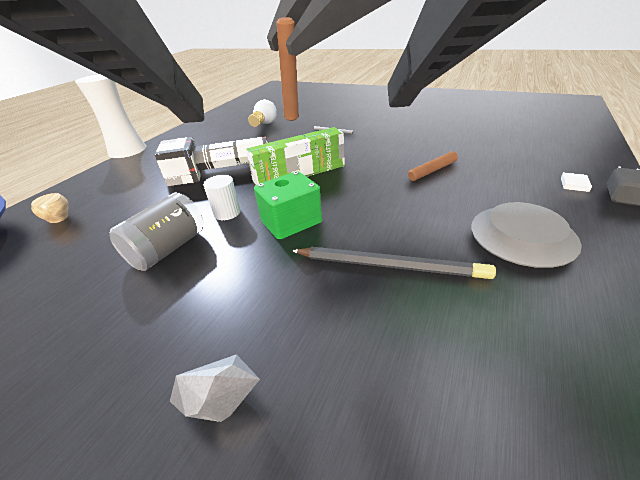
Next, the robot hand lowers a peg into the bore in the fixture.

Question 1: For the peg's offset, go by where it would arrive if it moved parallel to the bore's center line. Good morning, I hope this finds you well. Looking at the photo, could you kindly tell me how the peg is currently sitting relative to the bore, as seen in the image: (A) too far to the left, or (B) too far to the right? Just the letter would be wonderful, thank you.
B

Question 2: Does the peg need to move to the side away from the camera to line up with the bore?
No

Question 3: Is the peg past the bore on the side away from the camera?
Yes

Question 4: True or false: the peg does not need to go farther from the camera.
True

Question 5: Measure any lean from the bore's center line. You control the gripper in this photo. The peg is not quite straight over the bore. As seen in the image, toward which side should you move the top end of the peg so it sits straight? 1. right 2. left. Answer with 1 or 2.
2

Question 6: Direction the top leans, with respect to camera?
Toward the camera.

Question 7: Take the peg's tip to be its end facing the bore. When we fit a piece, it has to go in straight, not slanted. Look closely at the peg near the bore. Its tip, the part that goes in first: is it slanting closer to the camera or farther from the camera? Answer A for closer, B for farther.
B

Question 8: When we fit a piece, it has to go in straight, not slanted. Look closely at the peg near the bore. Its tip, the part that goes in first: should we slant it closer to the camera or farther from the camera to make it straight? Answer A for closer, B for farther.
A
